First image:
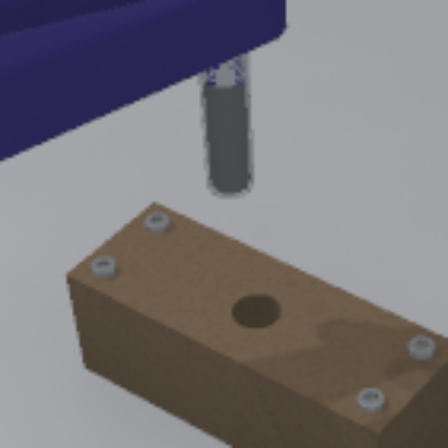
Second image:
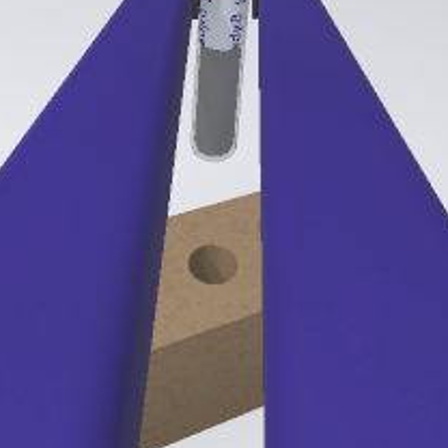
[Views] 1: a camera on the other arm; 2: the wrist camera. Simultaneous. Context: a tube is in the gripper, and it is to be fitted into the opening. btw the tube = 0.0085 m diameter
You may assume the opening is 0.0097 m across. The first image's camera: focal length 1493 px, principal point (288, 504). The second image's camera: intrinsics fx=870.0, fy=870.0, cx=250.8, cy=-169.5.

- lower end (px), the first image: (230, 186)
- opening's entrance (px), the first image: (256, 311)
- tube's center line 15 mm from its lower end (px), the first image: (226, 114)
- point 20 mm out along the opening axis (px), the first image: (251, 231)
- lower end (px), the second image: (213, 148)
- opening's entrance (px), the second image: (212, 264)
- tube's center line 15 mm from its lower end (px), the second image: (218, 77)
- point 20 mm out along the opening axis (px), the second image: (222, 182)
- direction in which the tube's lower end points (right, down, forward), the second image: [-0.07, 0.95, 0.30]
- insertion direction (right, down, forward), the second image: [-0.11, 0.94, 0.33]
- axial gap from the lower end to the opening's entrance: 29.4 mm
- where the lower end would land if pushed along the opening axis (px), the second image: (199, 272)
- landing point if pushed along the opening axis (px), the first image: (240, 307)

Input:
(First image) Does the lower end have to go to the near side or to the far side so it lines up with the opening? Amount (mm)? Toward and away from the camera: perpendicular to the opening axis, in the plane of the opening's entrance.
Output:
near side, 1.5 mm

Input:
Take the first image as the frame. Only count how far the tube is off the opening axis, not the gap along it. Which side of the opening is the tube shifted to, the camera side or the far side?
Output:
The far side, 1.5 mm.

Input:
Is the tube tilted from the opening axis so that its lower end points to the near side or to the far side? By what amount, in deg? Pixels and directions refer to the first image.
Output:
near side, 2°
